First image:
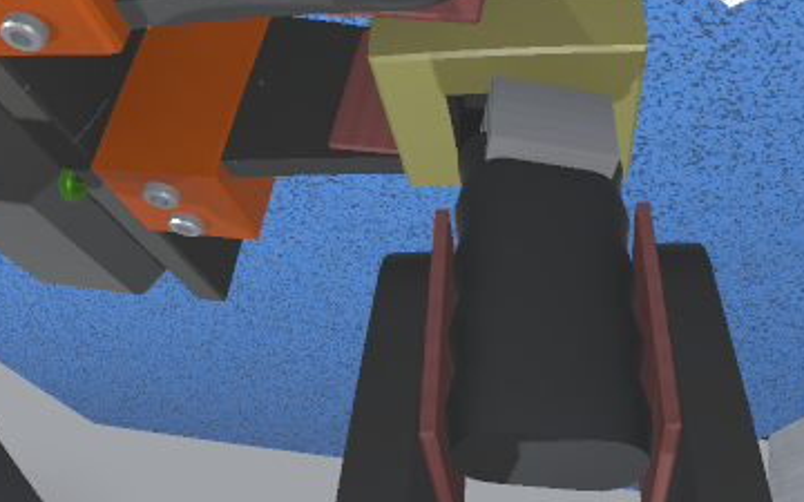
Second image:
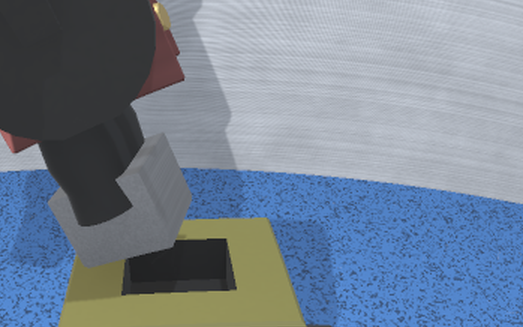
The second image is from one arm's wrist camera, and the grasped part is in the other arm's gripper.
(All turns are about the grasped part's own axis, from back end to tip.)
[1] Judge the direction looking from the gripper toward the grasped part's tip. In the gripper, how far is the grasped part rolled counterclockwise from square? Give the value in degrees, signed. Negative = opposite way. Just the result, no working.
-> -14

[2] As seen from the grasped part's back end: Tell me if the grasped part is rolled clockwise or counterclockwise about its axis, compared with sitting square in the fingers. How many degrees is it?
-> clockwise, 14°

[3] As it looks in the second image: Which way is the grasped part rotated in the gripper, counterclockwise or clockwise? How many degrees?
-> clockwise, 14°
